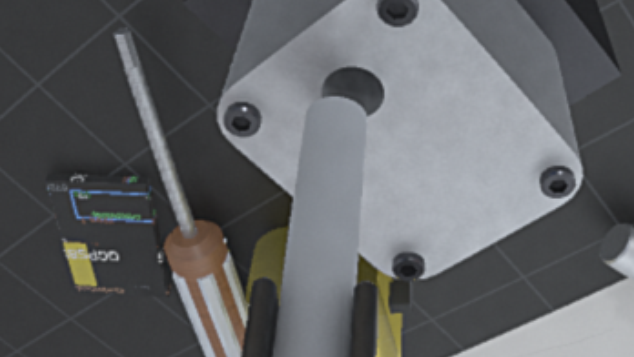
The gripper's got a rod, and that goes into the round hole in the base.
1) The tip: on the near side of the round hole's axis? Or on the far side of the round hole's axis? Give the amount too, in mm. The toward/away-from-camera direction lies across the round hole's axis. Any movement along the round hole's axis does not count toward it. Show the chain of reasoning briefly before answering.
Tip at (336, 119), round hole at (352, 93)
Gap along the axis ≈ 5.7 mm
Pushed straight in, it lands at (339, 99)
Its miss has a component of 7.5 px to the far side
Scale that way ≈ 5.1 px/mm
Offset = 7.5 / 5.1 = 1.5 mm
Answer: 1.5 mm to the far side

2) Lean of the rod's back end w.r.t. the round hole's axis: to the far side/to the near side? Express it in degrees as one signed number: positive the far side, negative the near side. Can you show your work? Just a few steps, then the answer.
If it were straight, the rod would be seen about 36° from end-on
It's seen about 44° from end-on
Its back end leans 44 - 36 = 8° to the far side, so its tip points to the near side
Answer: +8
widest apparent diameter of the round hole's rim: 63 px
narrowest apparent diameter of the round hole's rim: 52 px
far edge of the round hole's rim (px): (349, 118)
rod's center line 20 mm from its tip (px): (325, 217)
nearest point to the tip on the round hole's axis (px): (350, 113)
